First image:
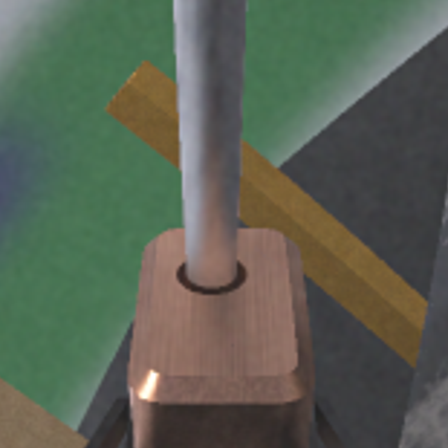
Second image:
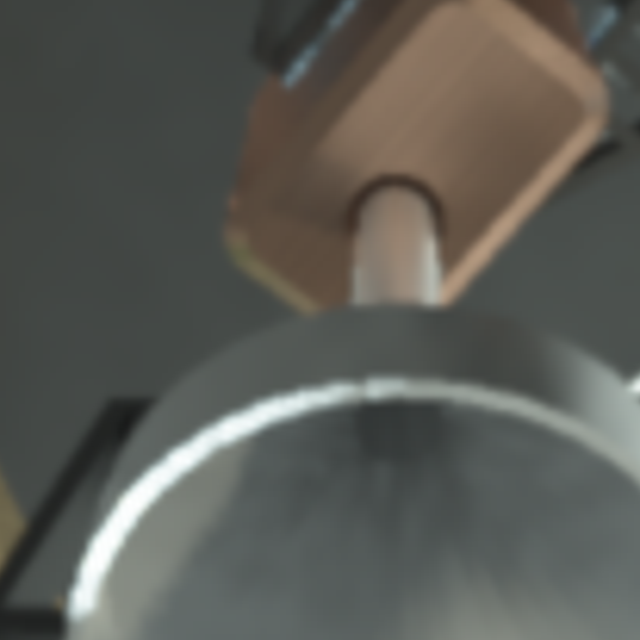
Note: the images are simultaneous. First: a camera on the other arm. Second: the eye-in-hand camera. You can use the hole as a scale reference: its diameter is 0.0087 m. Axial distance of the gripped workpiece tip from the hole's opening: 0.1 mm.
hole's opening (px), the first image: [211, 274]
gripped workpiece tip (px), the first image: [211, 273]
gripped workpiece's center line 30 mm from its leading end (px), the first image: [210, 38]
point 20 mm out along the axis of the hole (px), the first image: [210, 124]
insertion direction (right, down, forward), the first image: [0.00, 0.73, 0.68]
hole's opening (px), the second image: [395, 220]
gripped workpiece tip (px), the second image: [395, 221]
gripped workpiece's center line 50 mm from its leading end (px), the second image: [399, 497]
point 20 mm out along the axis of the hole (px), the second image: [396, 310]
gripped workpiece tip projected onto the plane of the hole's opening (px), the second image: [395, 220]
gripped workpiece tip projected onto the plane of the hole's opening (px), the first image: [211, 274]
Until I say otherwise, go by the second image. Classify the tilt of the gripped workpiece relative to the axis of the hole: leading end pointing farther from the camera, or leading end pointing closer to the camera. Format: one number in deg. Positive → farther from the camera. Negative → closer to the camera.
0
